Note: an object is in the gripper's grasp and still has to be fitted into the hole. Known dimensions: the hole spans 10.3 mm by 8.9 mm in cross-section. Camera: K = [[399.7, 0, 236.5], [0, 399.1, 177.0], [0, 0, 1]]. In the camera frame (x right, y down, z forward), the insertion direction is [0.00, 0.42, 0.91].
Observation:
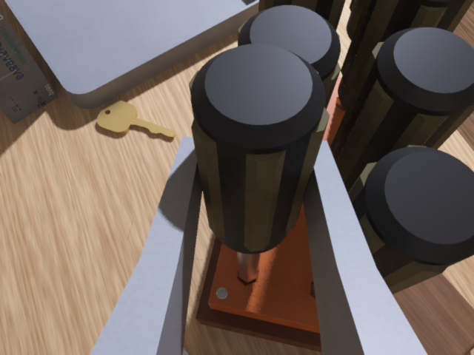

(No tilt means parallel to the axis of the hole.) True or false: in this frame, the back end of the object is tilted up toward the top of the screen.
True

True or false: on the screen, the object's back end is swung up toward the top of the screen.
True

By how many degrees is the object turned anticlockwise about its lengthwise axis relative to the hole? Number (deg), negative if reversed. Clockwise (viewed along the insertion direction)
11

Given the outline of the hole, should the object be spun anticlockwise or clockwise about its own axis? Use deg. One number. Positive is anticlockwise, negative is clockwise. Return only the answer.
-11

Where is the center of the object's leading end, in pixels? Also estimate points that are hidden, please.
(247, 273)

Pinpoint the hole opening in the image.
(247, 274)

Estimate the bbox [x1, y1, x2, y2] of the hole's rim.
[237, 264, 257, 284]

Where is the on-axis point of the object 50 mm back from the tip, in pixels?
(249, 234)

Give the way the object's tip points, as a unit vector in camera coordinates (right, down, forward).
[0.01, 0.49, 0.87]

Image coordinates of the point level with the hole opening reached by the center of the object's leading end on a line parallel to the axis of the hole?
(247, 274)

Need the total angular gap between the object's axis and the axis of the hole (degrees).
4°
